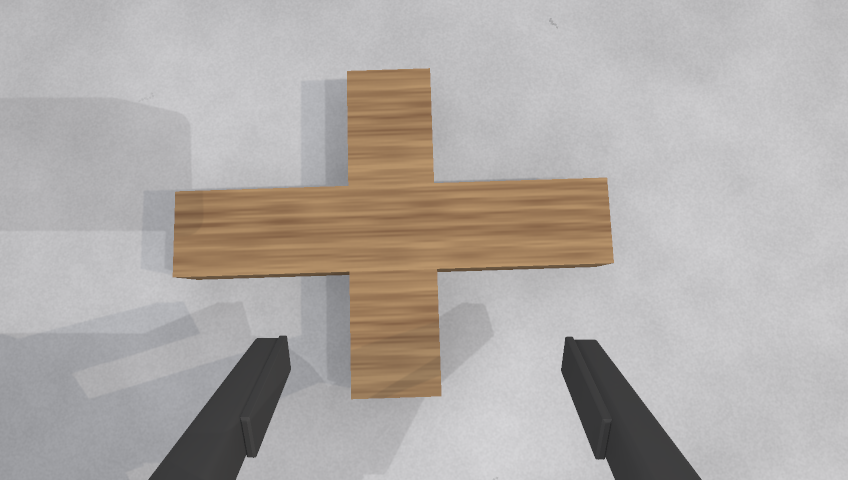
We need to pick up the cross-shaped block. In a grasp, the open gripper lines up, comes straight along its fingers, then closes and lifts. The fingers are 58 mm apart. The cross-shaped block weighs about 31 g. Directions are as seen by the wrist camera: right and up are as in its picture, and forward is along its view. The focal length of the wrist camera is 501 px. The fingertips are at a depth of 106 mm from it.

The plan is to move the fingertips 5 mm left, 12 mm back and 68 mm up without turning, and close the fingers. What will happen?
The fingers miss it, and close on air.
